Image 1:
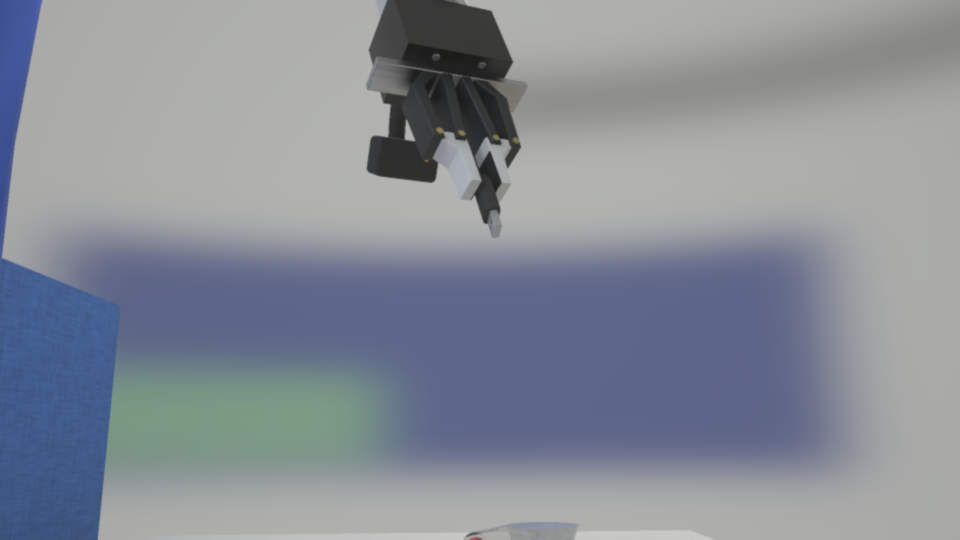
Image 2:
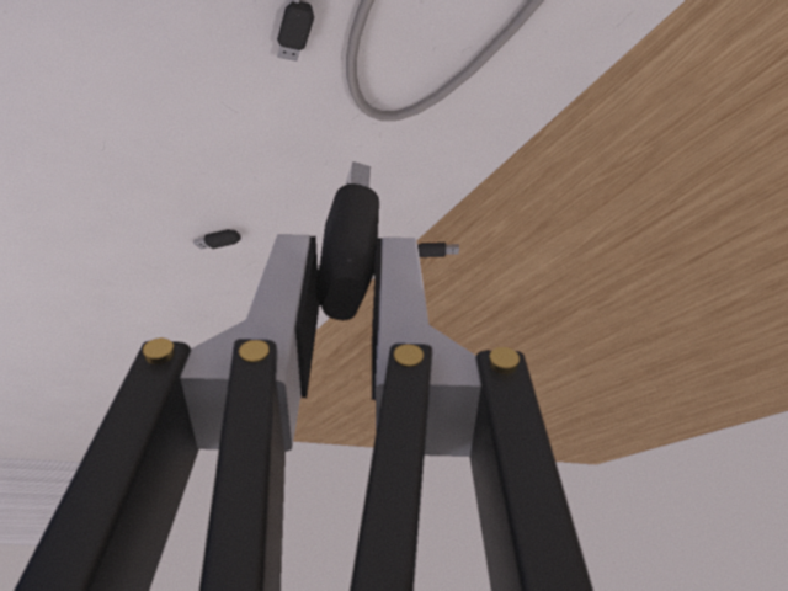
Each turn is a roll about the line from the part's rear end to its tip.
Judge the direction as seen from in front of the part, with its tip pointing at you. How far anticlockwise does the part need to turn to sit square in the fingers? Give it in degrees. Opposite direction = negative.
-17
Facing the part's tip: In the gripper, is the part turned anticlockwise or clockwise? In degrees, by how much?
17 degrees anticlockwise
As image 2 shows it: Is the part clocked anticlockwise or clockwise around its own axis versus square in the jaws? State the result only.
Clockwise
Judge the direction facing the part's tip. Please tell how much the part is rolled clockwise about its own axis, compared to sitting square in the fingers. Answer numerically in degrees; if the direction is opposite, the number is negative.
-17
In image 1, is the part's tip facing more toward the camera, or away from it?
Toward
